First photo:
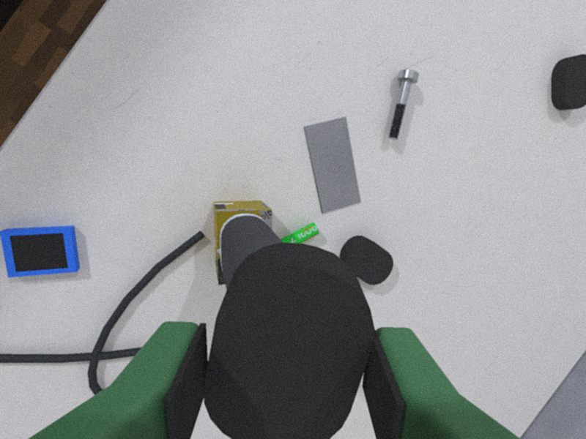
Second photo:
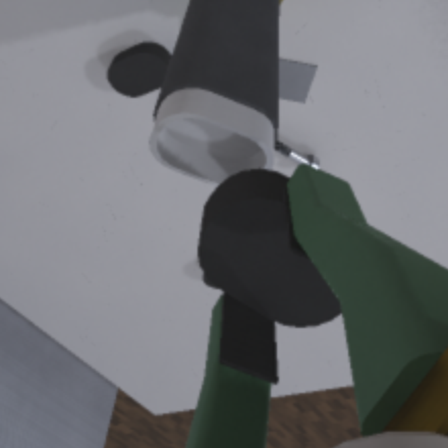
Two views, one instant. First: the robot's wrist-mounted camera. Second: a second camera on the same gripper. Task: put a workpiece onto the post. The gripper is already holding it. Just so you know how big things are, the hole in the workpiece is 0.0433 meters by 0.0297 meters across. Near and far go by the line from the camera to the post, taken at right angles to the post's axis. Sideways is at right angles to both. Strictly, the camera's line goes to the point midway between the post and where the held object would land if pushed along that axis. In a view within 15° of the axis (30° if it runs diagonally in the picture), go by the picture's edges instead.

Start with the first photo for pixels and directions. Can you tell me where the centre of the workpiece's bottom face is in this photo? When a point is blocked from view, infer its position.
[287, 330]
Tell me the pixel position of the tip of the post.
[290, 344]
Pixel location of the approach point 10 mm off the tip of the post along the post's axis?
[299, 362]
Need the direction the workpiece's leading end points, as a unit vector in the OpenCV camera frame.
[0.00, -0.27, 0.96]
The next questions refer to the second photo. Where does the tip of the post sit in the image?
[211, 153]
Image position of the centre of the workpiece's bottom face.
[278, 230]
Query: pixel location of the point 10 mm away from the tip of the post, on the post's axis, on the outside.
[207, 178]
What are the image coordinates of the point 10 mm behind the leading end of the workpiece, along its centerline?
[280, 257]
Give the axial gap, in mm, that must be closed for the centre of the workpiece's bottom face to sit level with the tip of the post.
26 mm
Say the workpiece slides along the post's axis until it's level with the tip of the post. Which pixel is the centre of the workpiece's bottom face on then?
[278, 160]
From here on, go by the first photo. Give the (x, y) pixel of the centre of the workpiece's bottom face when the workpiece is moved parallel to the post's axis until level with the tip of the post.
[266, 288]
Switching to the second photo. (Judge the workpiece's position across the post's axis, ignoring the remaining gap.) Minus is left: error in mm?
23 mm
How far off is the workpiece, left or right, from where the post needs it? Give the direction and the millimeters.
23 mm right
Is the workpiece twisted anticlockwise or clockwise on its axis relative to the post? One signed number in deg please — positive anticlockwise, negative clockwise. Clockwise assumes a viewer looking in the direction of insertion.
-11
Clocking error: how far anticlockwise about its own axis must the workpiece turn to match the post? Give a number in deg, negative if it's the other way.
11
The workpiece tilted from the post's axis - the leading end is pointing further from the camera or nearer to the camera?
further
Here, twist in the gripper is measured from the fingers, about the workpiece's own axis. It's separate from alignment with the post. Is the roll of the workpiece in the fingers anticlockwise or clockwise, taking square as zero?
clockwise
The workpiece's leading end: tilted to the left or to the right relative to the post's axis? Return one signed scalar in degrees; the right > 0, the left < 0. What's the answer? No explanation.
-2
